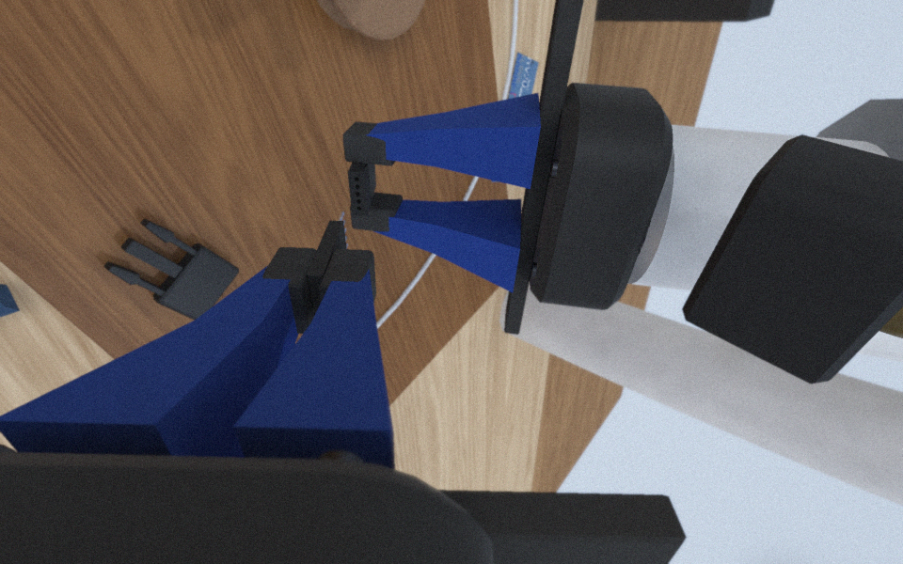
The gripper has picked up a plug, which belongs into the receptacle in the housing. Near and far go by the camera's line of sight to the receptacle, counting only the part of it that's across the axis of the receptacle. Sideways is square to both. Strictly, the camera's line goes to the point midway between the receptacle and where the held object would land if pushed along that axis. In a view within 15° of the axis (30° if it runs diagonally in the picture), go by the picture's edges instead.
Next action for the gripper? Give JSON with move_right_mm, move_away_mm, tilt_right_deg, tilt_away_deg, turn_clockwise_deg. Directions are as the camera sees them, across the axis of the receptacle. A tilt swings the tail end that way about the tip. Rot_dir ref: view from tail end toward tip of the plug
{"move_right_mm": 0.1, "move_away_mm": -0.1, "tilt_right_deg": 0, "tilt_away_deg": 0, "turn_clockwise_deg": 0}
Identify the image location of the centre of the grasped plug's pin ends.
(344, 229)
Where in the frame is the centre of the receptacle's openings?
(357, 194)
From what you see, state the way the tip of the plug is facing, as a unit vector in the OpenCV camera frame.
[0.00, -0.61, 0.80]
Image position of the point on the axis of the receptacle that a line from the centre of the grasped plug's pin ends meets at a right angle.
(345, 229)
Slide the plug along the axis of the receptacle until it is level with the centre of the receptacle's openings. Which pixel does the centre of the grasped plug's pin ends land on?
(357, 194)
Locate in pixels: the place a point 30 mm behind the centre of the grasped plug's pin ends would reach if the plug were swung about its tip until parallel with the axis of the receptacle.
(319, 296)
